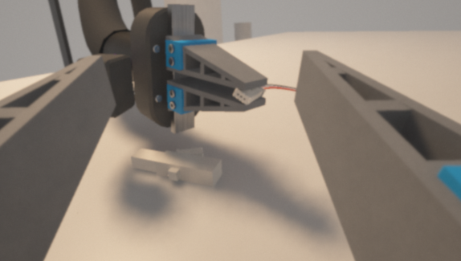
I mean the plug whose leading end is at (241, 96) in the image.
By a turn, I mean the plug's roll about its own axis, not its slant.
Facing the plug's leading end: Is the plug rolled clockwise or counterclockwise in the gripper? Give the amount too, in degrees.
clockwise, 25°
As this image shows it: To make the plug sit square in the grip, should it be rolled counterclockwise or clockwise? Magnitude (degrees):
counterclockwise, 25°
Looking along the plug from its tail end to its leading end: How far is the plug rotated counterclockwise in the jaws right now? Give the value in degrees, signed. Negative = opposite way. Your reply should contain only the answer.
25
